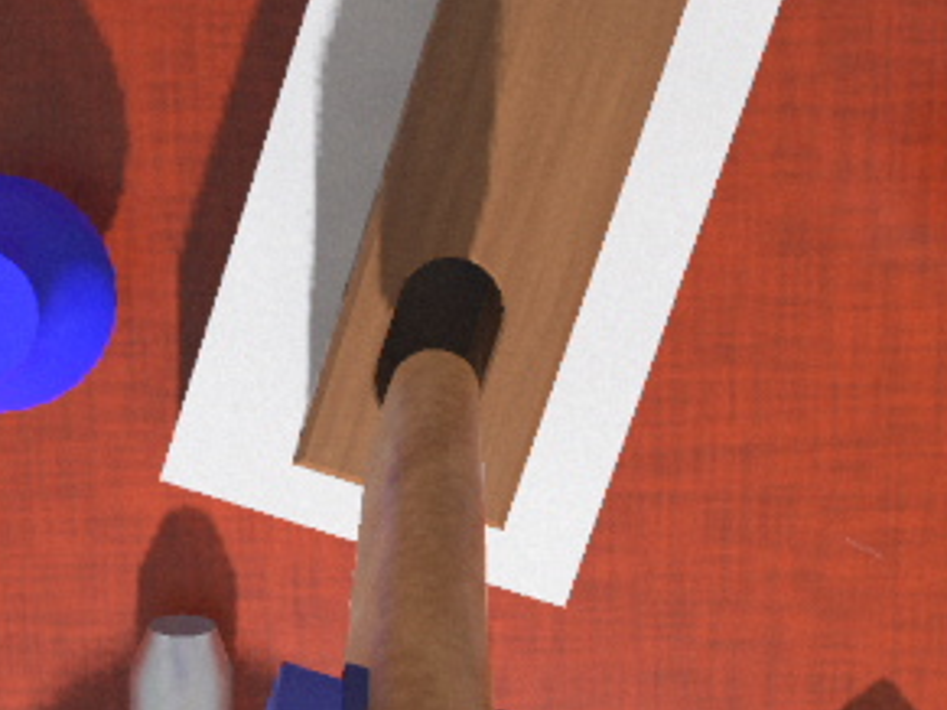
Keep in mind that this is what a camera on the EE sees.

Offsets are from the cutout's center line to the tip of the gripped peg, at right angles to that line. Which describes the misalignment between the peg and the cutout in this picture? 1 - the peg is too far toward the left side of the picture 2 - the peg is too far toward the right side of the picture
1

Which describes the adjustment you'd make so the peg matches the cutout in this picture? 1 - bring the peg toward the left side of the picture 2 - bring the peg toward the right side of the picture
2

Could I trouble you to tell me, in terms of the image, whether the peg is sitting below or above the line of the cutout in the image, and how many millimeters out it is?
Below, 6.5 mm

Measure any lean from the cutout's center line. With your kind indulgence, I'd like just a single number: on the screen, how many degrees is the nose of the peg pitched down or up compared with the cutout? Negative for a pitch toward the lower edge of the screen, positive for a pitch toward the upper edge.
+9°

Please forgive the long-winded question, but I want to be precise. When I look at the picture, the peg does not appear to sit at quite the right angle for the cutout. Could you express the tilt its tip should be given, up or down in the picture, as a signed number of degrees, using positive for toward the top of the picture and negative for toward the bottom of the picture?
-9°

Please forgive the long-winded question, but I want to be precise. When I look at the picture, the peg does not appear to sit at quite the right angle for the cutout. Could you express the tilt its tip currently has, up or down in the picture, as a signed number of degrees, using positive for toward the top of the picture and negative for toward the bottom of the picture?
+9°
